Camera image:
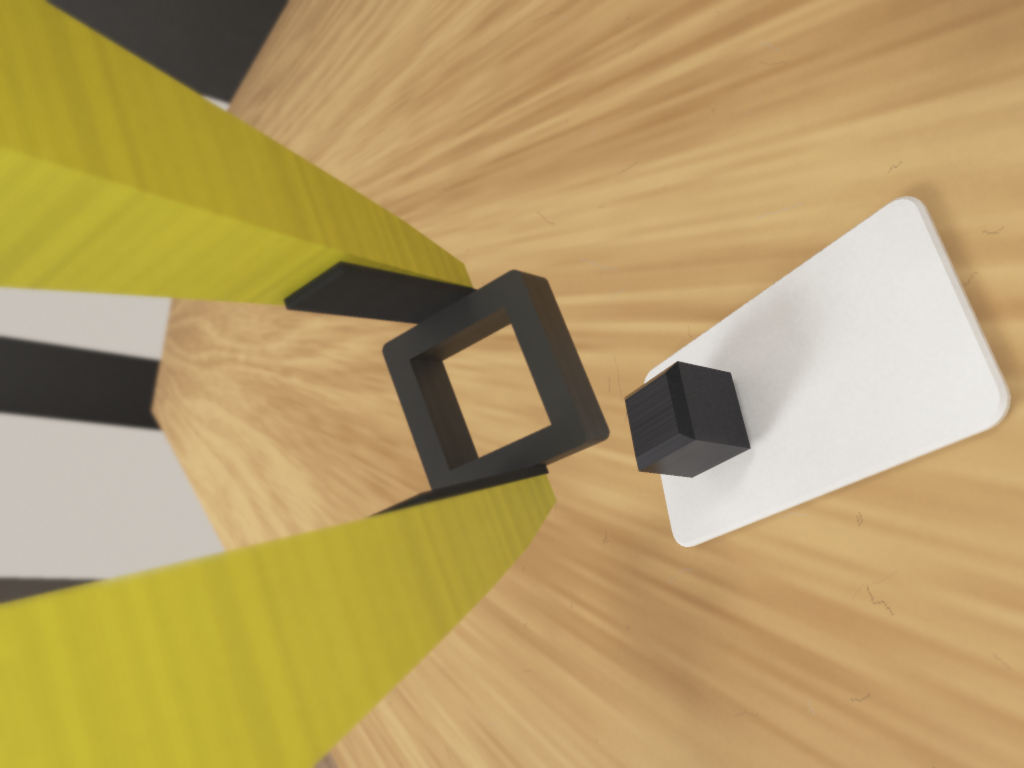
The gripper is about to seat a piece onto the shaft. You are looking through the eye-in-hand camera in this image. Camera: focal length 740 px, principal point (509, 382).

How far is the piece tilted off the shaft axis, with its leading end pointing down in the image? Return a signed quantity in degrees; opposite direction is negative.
-5
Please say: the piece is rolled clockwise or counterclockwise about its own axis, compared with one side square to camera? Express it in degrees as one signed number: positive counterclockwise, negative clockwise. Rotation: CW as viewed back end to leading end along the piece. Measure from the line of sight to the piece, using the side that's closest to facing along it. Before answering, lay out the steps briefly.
Across its leading end, its midline runs from (476, 313) to (537, 469)
Square to the camera, that would run from (504, 304) to (509, 474)
So it's rolled about 22° counterclockwise
Answer: 22
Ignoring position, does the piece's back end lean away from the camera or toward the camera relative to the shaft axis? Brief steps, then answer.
If it were straight, the piece would be seen about 61° from end-on
It's seen about 29° from end-on
Its back end leans 61 - 29 = 32° toward the camera, so its leading end points away from the camera
Answer: toward
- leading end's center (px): (506, 389)
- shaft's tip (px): (650, 415)
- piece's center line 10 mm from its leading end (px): (477, 390)
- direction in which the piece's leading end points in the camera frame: [0.48, -0.01, 0.88]
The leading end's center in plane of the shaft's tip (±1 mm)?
no
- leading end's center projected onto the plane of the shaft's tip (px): (650, 414)
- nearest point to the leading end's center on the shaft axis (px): (506, 391)
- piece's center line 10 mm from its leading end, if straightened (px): (454, 380)
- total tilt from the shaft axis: 33°
